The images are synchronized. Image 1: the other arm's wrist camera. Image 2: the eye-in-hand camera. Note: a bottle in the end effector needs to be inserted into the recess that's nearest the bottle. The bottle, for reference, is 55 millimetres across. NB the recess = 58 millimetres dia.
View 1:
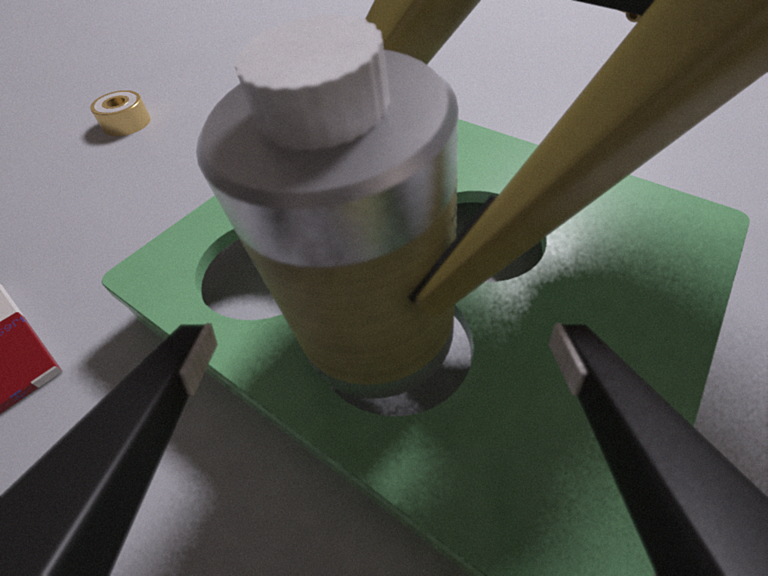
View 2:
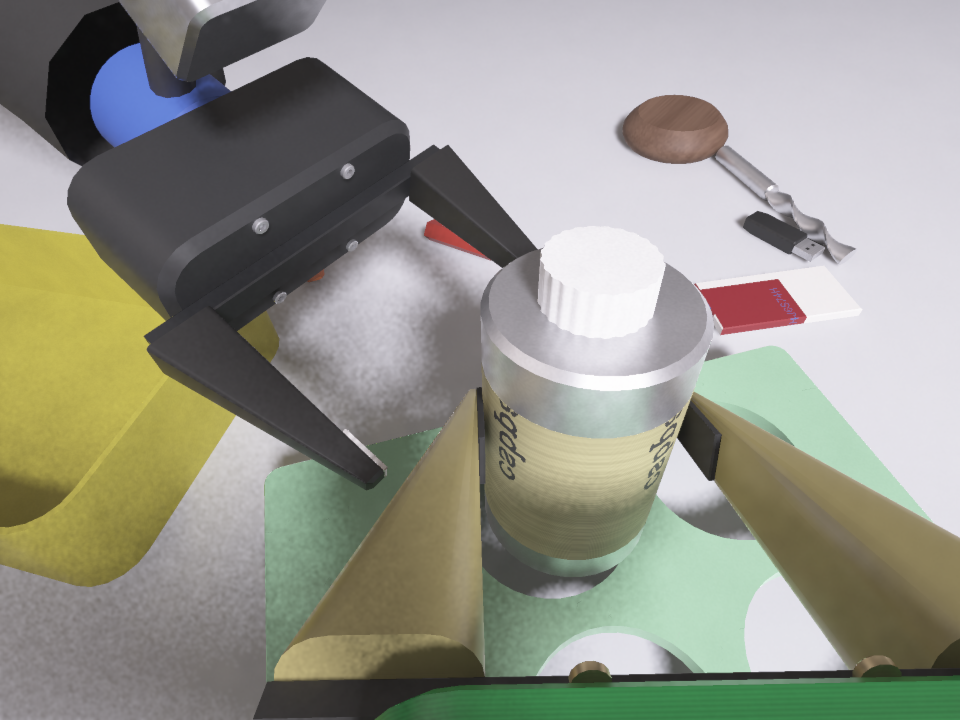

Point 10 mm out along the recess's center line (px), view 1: (394, 326)
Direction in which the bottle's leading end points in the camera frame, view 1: [0.12, 0.59, 0.80]
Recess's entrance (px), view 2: (545, 513)
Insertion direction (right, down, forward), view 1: [0.03, 0.62, 0.79]
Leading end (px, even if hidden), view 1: (378, 329)
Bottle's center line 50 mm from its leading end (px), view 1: (355, 238)
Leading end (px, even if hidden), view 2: (563, 503)
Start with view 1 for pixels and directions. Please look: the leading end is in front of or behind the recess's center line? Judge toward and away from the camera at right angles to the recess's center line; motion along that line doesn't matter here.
Behind
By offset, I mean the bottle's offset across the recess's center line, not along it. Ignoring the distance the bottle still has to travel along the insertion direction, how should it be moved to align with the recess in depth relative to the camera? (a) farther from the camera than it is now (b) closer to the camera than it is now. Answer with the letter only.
b
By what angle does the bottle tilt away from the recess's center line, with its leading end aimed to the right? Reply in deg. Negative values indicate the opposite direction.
+5
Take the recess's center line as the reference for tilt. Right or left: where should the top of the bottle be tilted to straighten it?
right
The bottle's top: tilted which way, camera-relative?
Toward the camera.
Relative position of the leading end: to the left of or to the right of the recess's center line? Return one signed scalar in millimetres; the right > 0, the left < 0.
-5.6
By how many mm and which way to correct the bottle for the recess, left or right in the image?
5.6 mm right
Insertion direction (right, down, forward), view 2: [0.05, 0.65, 0.75]
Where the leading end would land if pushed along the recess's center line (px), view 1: (379, 333)
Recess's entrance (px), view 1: (394, 340)
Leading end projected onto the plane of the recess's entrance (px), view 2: (562, 506)
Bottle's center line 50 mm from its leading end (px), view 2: (578, 409)
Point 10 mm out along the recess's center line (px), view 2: (547, 499)
